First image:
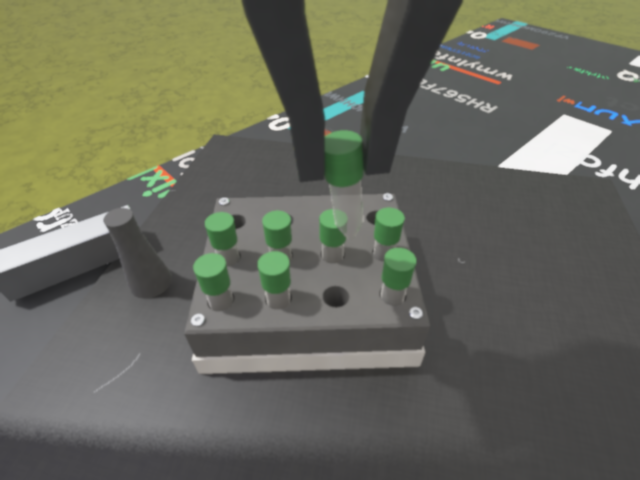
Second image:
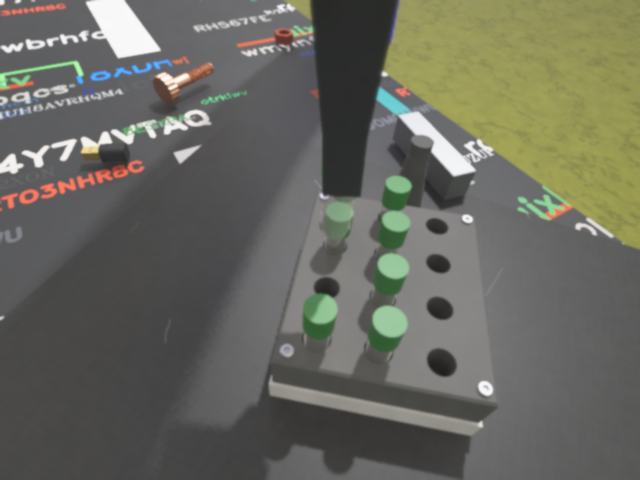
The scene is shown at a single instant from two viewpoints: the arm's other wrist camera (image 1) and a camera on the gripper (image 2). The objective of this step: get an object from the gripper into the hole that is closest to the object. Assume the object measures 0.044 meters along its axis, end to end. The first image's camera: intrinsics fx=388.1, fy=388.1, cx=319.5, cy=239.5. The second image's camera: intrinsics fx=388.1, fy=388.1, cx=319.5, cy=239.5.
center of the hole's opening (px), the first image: (335, 296)
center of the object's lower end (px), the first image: (351, 237)
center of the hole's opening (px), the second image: (326, 287)
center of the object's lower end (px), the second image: (333, 244)
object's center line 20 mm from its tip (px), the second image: (337, 203)
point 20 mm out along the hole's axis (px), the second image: (330, 261)
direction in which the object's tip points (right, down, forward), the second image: [-0.05, 0.75, 0.66]
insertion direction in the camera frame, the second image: [-0.06, 0.65, 0.75]
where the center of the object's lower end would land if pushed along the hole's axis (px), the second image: (326, 297)
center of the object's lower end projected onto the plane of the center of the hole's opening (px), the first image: (347, 295)

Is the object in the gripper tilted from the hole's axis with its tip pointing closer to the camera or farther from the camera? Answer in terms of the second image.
closer

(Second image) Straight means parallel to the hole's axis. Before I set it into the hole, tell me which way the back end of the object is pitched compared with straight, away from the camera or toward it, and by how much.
Away from the camera by 7°

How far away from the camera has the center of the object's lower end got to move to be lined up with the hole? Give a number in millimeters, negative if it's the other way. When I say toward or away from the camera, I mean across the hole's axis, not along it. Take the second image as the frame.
+5.3
